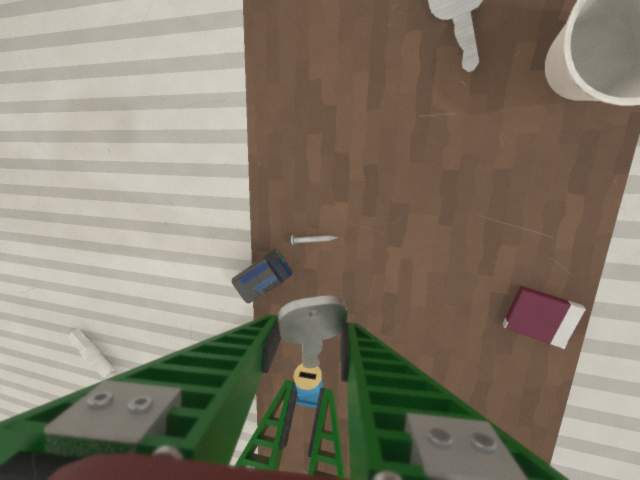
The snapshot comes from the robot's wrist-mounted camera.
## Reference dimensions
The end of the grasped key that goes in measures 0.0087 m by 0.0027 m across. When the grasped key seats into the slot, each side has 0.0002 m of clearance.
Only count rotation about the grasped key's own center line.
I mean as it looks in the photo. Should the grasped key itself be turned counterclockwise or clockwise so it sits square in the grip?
clockwise
